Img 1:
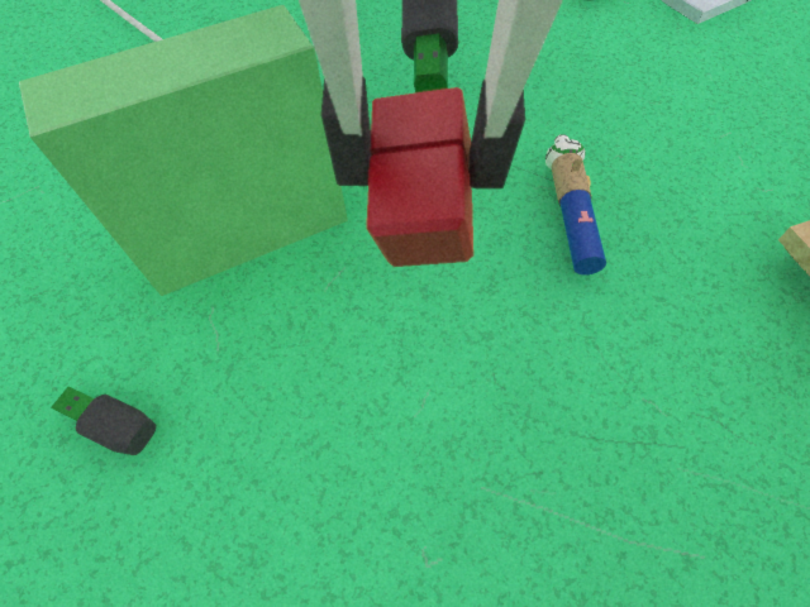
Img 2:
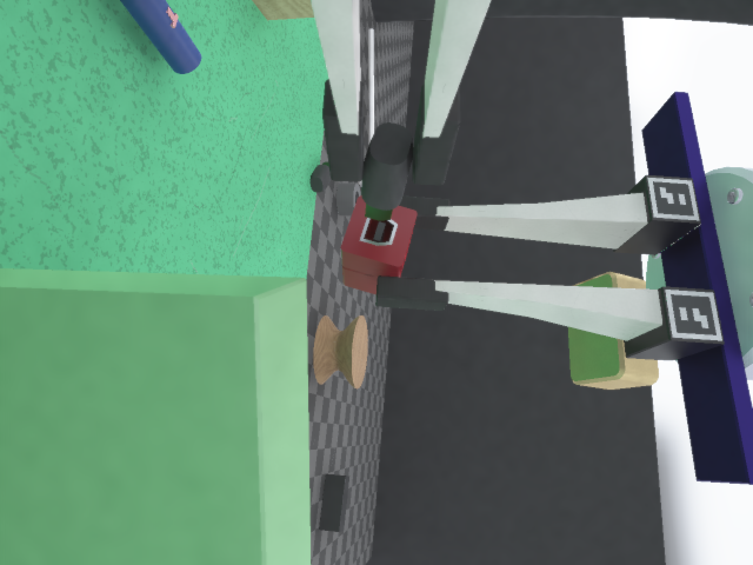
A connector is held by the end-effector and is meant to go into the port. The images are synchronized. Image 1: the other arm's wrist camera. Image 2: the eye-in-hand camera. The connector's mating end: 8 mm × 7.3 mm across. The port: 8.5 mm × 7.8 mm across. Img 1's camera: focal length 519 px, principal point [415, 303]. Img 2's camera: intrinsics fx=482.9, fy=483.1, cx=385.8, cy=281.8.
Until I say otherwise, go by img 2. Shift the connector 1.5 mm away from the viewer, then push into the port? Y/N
No. That move goes the wrong way. Move the connector 1.5 mm toward the viewer. Then guide it straight in.
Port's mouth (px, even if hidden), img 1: [423, 121]
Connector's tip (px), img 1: [430, 85]
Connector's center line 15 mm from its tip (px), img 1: [429, 35]
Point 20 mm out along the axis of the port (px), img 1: [424, 54]
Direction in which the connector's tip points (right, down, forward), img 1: [0.00, 0.95, -0.30]
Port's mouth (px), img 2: [379, 230]
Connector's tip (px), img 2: [380, 208]
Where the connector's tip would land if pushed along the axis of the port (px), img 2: [378, 225]
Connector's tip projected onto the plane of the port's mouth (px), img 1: [430, 123]
